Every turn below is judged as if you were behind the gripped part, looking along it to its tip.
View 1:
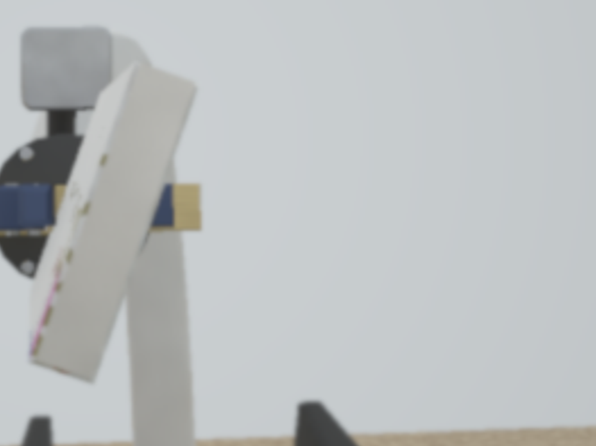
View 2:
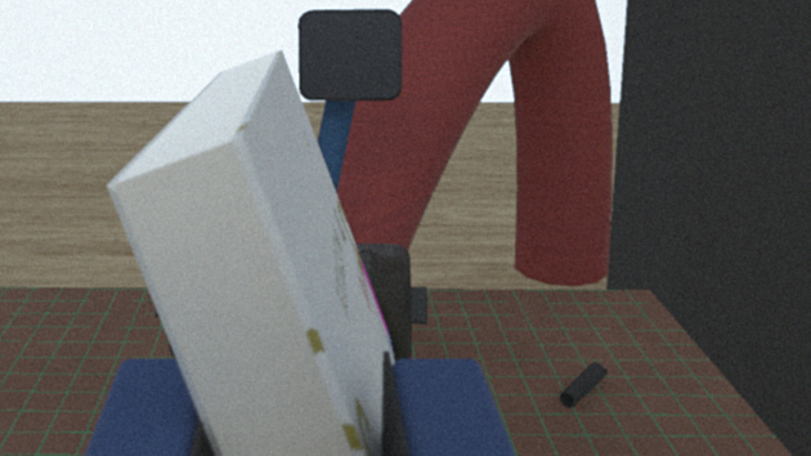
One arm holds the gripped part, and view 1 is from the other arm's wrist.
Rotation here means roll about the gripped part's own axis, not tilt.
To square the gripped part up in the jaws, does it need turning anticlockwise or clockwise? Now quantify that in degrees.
20° clockwise
